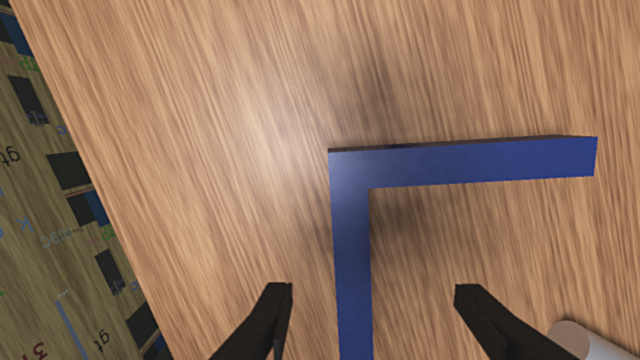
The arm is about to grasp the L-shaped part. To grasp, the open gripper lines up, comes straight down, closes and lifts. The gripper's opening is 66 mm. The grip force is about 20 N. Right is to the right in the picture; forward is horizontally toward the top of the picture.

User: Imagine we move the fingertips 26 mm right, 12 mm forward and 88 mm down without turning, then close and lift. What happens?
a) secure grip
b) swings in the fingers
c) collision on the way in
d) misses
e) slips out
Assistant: c

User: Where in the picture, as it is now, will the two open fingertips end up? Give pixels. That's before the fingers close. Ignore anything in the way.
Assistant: [344, 206] and [440, 206]

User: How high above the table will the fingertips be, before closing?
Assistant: 12 mm
